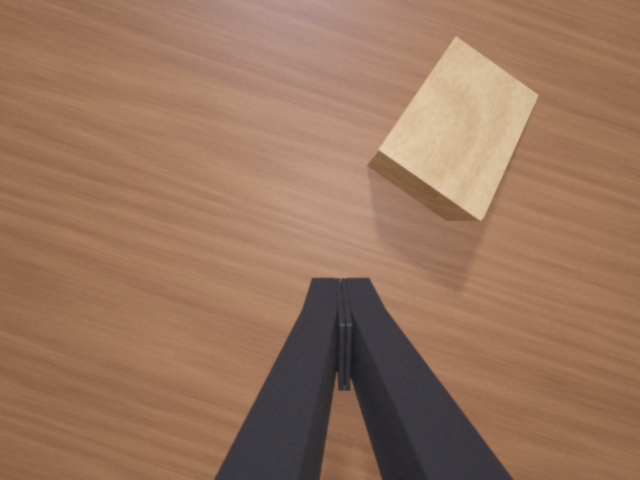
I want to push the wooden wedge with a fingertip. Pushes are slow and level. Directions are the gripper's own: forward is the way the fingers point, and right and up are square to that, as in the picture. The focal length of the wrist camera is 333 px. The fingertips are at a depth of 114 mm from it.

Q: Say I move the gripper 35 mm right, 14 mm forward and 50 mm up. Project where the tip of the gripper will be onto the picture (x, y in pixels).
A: [446, 152]

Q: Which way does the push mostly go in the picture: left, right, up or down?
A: up

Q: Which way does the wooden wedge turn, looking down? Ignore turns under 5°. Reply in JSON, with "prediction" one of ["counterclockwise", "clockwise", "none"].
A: {"prediction": "none"}

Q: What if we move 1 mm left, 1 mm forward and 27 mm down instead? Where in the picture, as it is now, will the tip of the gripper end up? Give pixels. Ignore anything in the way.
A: [335, 368]
